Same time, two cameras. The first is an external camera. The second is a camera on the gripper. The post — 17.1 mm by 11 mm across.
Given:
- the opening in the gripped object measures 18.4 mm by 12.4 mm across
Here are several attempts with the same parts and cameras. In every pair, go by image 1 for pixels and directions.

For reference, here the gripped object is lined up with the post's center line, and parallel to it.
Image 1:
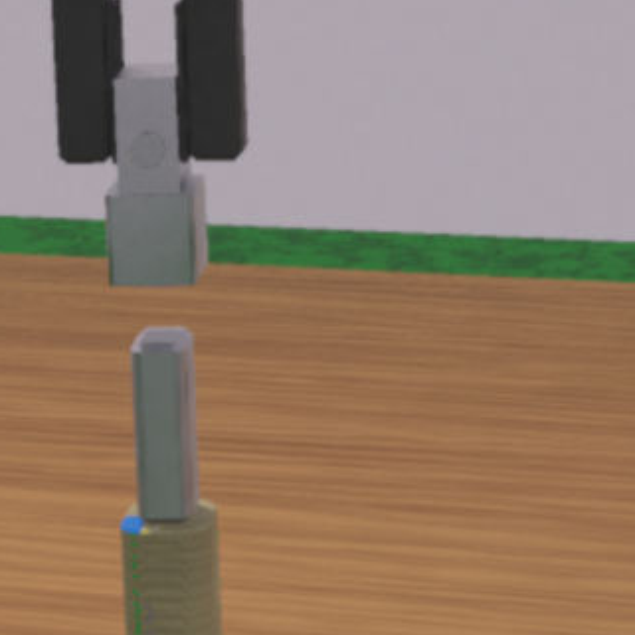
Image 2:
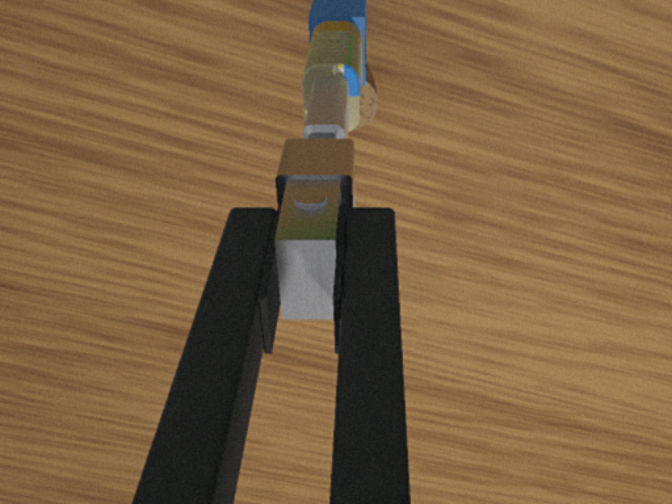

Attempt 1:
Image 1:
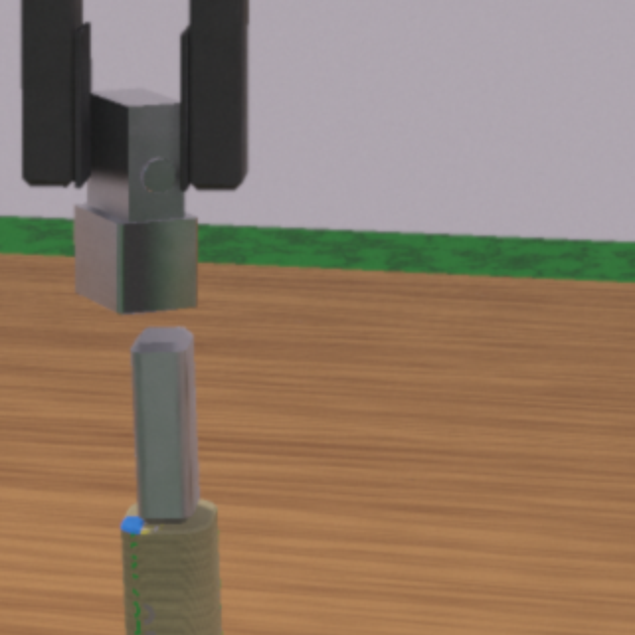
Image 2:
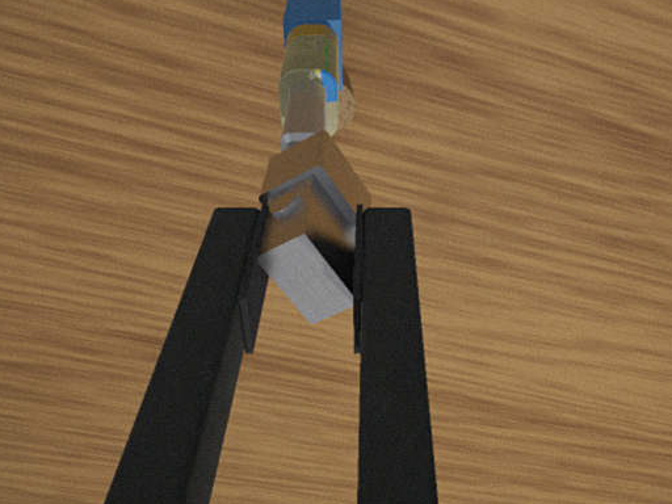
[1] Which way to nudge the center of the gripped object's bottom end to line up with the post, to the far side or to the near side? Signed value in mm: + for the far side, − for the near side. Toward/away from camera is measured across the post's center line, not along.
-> -0.8

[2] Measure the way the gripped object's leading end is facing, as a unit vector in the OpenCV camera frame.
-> [0.00, 0.98, 0.20]

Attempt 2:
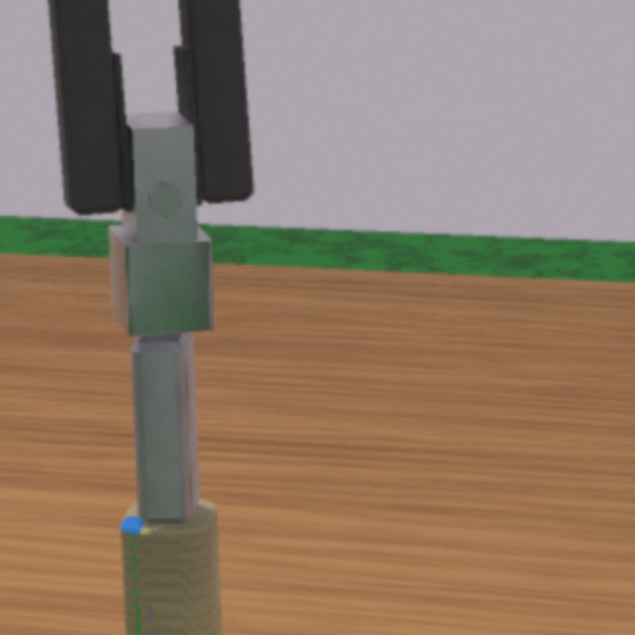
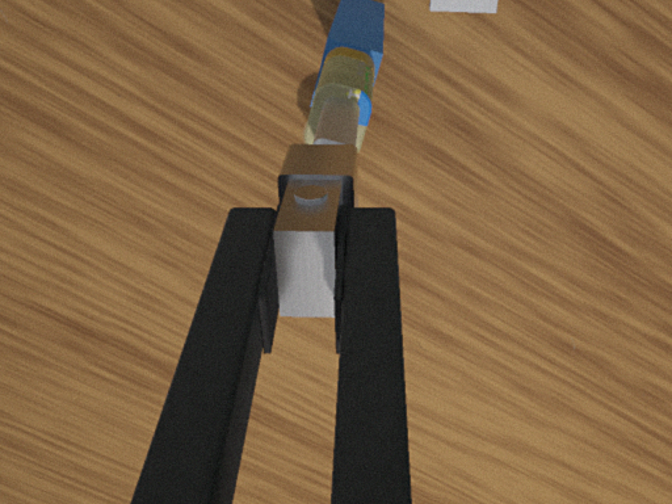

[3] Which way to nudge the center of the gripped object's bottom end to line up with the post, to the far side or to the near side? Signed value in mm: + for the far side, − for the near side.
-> -2.5

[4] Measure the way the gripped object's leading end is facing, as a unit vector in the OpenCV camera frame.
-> [0.04, 0.98, 0.19]

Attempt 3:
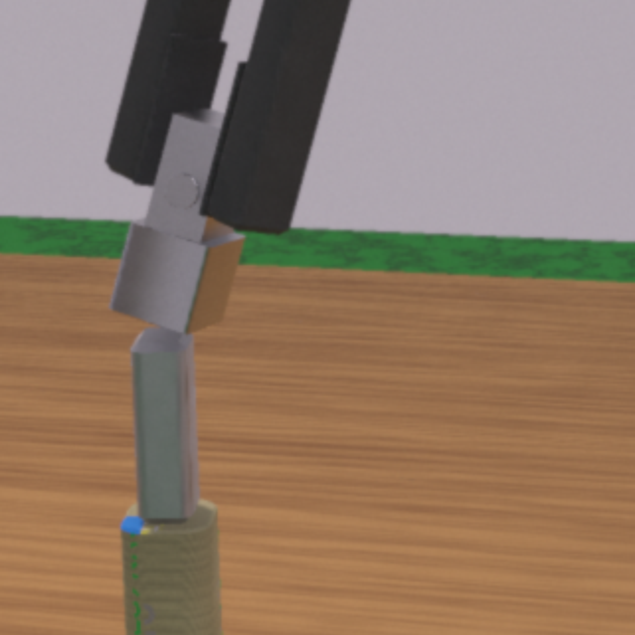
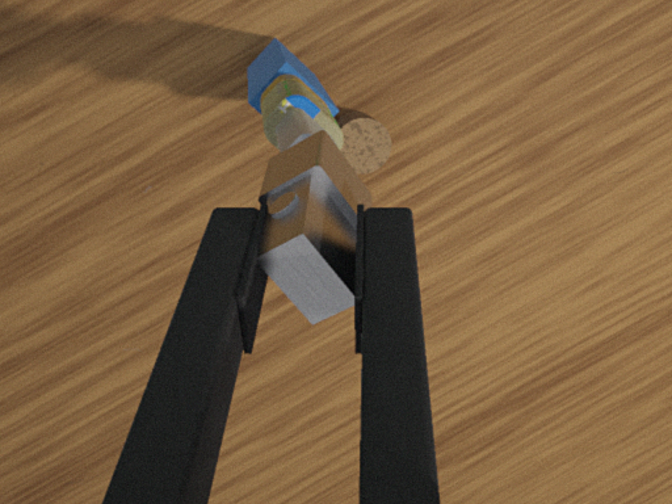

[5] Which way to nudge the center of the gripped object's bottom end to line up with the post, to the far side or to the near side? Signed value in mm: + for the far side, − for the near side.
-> -1.8

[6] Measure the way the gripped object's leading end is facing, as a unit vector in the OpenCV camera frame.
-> [-0.25, 0.95, 0.18]

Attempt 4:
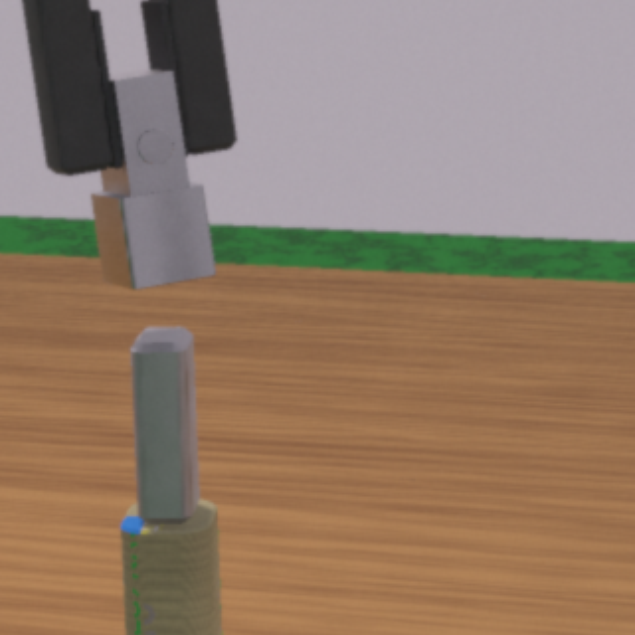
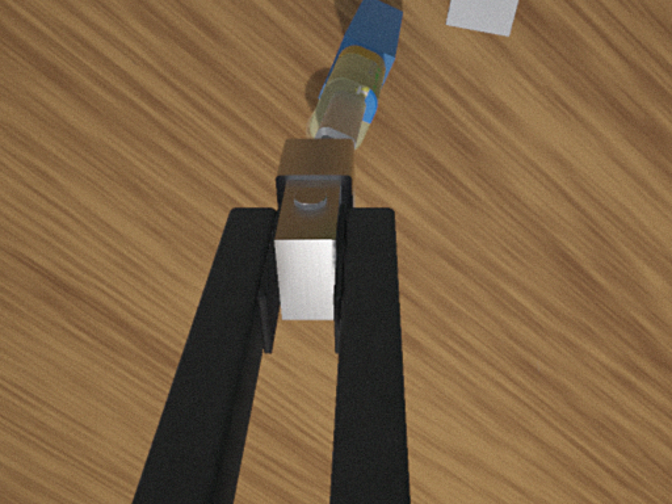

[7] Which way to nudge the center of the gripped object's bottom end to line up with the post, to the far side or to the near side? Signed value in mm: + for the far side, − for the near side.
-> 0.0

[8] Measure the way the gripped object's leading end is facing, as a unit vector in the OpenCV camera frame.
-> [0.14, 0.98, 0.11]
